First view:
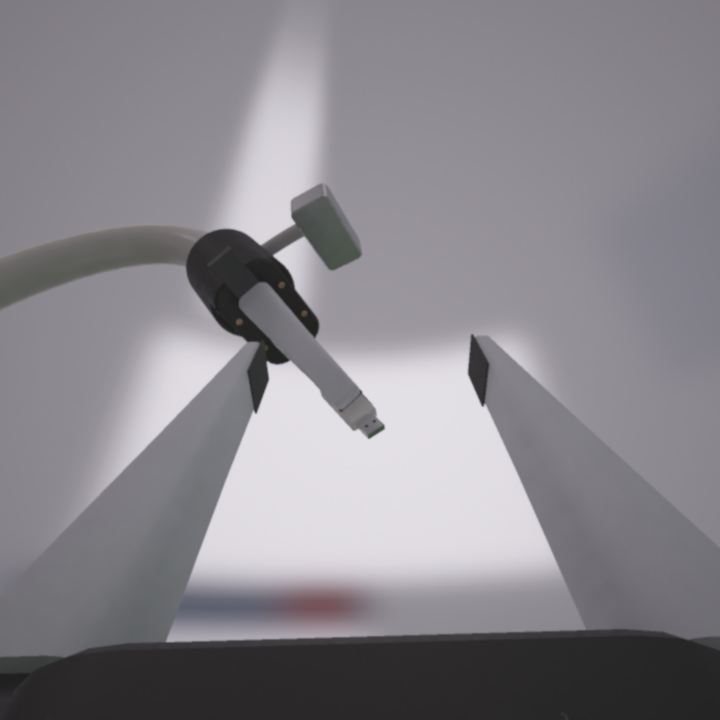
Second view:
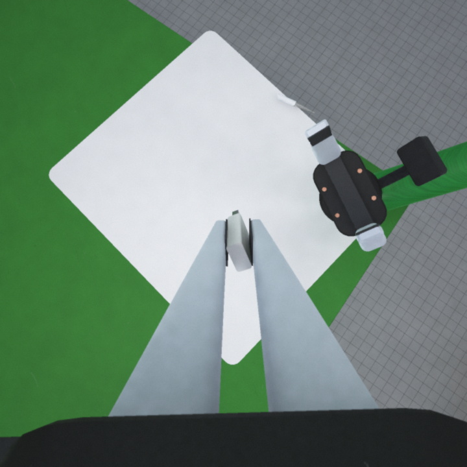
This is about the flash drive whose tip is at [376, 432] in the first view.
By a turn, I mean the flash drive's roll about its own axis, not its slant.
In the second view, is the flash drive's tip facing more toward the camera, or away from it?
away
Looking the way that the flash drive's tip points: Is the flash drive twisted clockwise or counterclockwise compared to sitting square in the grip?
counterclockwise
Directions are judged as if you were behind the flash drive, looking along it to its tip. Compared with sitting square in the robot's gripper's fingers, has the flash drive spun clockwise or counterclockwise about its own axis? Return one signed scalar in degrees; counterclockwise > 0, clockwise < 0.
19
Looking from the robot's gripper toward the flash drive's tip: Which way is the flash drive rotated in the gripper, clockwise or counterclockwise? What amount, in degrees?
19 deg counterclockwise
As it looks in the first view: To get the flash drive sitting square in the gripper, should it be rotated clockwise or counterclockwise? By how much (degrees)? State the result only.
19 deg counterclockwise
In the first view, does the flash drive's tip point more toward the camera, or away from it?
toward
